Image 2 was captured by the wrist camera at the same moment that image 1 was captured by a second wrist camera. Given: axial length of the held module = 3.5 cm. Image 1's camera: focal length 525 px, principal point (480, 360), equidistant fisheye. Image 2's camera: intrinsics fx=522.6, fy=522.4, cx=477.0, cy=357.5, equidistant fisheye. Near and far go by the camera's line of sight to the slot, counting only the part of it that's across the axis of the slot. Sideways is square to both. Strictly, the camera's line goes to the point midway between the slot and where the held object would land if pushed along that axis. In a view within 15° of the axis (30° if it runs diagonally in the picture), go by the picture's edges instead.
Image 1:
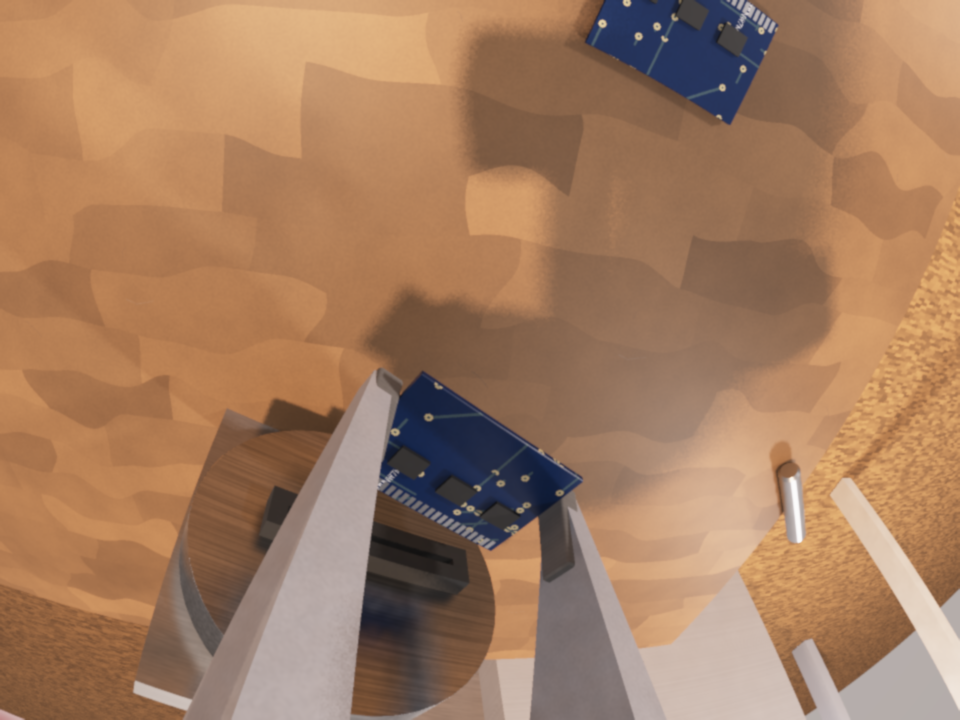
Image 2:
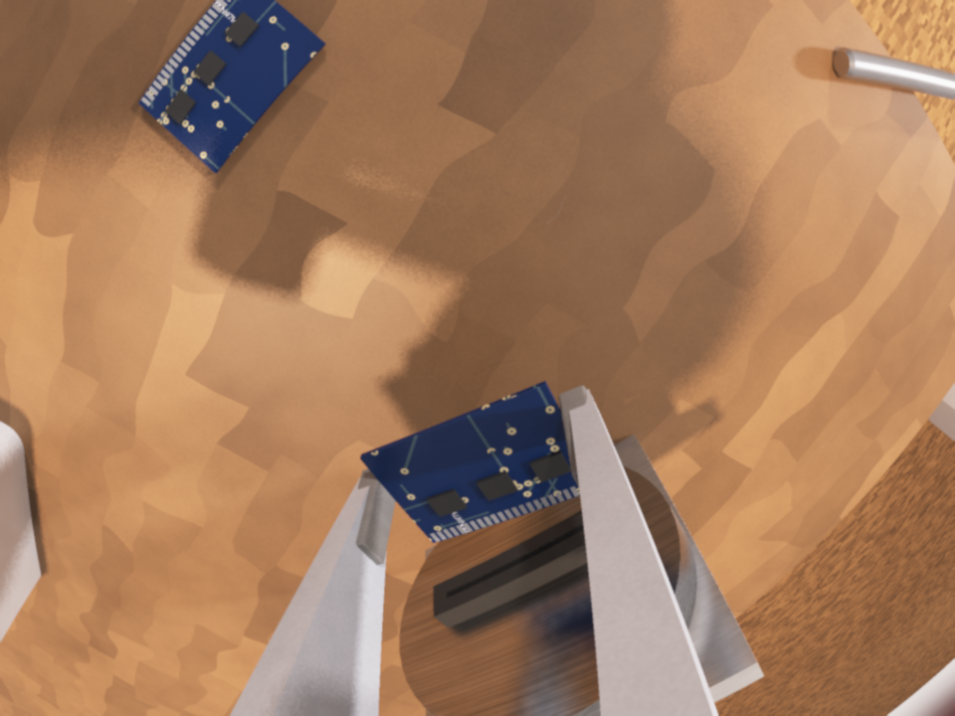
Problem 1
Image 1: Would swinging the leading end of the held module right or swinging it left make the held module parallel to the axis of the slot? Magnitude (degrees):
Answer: Right, 7°
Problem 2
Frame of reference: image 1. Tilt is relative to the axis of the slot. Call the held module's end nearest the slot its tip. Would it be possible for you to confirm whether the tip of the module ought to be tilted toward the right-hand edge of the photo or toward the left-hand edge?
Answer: It ought to be tilted toward the right-hand edge.
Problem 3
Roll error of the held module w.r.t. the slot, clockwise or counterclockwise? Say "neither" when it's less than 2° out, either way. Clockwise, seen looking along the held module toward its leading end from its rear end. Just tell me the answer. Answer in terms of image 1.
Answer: Clockwise
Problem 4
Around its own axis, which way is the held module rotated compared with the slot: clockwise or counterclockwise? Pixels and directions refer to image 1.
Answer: Clockwise
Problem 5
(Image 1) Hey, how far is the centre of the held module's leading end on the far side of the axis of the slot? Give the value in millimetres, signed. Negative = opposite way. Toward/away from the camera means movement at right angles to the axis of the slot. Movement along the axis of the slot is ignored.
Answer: 5
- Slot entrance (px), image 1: (374, 538)
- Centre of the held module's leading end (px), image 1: (418, 511)
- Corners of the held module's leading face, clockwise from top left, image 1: (341, 463), (489, 546), (489, 550), (340, 468)
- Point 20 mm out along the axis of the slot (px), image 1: (409, 494)
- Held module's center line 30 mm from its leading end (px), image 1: (494, 443)
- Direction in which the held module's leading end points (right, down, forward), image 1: [-0.63, 0.66, 0.41]
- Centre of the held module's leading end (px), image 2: (512, 516)
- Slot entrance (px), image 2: (518, 560)
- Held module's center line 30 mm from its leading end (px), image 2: (457, 438)
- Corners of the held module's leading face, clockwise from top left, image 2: (435, 538), (597, 485), (598, 489), (434, 543)
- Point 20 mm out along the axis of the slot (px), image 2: (477, 519)
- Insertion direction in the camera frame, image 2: [0.56, 0.74, 0.39]
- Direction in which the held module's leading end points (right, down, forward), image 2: [0.46, 0.77, 0.45]
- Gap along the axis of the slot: 13 mm
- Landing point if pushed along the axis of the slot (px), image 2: (537, 543)
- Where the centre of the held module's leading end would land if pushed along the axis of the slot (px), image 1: (396, 537)
